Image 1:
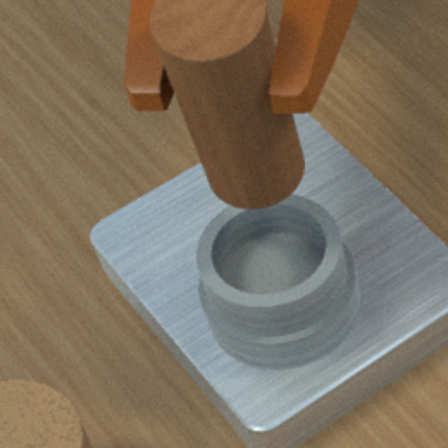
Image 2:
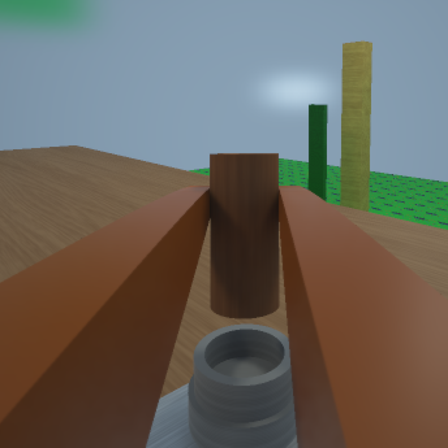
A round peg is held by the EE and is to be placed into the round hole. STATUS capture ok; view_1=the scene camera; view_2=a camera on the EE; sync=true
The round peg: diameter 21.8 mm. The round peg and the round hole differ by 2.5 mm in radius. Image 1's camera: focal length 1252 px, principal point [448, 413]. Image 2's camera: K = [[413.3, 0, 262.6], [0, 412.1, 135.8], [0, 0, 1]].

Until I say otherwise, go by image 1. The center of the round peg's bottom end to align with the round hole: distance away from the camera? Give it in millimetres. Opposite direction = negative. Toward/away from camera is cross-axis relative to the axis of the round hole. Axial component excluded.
-6.3
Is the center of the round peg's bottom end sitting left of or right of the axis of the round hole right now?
right
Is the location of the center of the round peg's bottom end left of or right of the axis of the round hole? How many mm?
right, 1.8 mm
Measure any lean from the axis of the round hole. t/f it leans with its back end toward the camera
true
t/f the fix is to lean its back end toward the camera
false
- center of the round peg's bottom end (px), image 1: [256, 168]
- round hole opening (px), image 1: [268, 248]
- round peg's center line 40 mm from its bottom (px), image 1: [216, 44]
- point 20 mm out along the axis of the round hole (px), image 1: [253, 190]
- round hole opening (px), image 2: [244, 351]
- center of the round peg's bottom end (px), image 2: [244, 304]
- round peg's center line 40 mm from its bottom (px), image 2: [244, 178]
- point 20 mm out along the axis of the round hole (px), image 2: [244, 293]
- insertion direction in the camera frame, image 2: [0.00, 1.00, 0.09]
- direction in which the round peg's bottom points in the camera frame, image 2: [0.01, 1.00, -0.03]
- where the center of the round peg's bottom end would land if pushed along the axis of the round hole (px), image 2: [245, 363]
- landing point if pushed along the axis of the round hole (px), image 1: [270, 226]
